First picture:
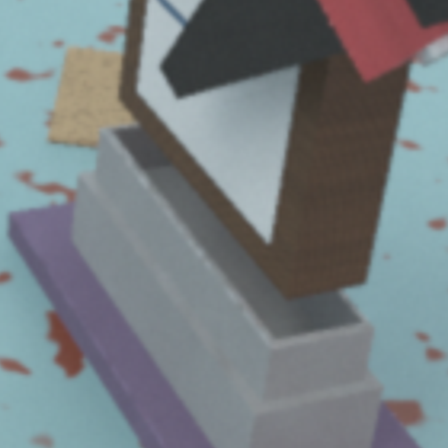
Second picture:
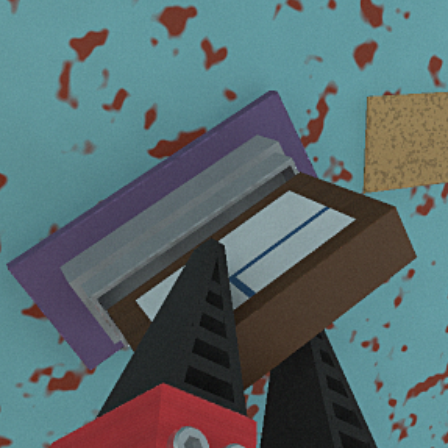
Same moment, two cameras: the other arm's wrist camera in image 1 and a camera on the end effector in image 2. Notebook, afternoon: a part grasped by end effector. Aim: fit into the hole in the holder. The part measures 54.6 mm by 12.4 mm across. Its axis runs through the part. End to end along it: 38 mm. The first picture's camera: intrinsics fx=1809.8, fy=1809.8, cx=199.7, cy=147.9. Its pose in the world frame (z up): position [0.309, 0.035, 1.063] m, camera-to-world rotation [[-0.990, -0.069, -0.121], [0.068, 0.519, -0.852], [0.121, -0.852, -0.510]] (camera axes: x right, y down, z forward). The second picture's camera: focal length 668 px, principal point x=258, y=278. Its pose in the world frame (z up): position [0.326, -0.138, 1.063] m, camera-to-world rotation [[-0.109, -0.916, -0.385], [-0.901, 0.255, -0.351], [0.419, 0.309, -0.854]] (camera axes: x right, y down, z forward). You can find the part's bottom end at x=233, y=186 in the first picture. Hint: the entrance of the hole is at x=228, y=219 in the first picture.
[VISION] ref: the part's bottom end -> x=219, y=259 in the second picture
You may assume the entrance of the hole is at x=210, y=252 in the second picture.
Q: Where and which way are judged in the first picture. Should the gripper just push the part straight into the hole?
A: Yes. It's lined up and straight, so push it straight in.
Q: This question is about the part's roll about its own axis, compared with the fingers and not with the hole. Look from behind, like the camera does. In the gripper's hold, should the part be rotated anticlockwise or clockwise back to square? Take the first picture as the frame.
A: It should be rotated anticlockwise by 25 degrees.
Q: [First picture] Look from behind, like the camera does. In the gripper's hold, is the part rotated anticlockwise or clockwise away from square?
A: It's rotated clockwise by 25 degrees.
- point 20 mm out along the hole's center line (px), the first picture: x=246, y=100
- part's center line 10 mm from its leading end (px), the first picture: x=242, y=126
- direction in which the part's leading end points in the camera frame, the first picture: [-0.12, 0.85, 0.51]
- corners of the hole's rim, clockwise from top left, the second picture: x=96, y=299, x=290, y=165, x=312, y=210, x=128, y=342
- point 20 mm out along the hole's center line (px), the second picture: x=243, y=278
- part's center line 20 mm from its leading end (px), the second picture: x=254, y=286
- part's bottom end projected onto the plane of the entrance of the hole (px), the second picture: x=210, y=252
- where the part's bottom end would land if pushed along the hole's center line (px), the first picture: x=228, y=219
